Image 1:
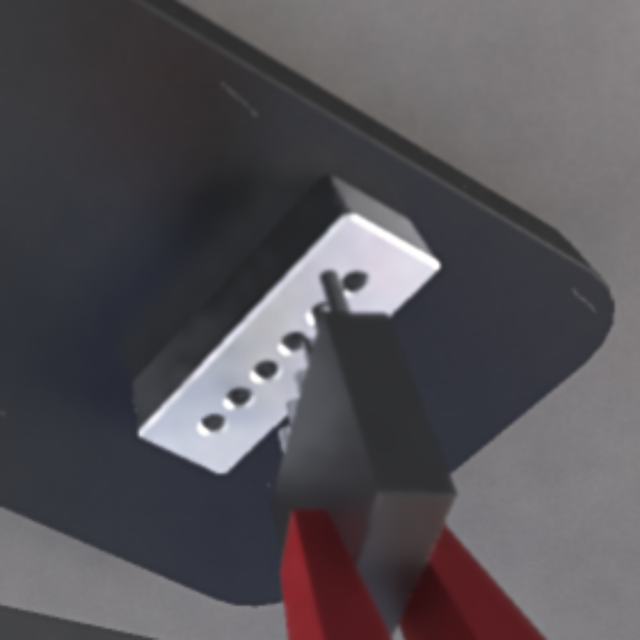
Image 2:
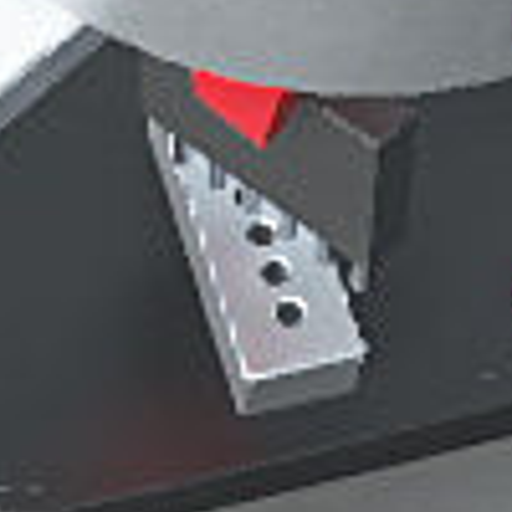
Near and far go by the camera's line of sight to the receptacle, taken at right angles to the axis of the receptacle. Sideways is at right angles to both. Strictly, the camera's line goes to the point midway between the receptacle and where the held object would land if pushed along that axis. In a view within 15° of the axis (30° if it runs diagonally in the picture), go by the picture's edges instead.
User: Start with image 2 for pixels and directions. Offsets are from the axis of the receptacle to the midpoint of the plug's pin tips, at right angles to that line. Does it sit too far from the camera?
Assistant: No.
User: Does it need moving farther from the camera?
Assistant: Yes.
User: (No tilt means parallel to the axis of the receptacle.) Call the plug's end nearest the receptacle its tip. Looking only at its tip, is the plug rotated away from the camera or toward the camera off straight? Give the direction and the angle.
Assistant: Toward the camera, 6°
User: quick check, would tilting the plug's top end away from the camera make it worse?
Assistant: yes
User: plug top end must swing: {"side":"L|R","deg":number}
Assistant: {"side":"R","deg":4}
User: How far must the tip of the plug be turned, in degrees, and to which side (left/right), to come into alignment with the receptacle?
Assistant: 4 degrees, left
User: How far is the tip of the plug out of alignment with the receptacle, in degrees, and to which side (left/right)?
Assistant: 4 degrees, right
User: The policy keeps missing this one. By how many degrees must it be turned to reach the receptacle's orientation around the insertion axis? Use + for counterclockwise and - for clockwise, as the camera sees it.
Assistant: -32°
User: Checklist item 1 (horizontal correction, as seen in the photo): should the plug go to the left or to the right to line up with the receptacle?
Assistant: Left
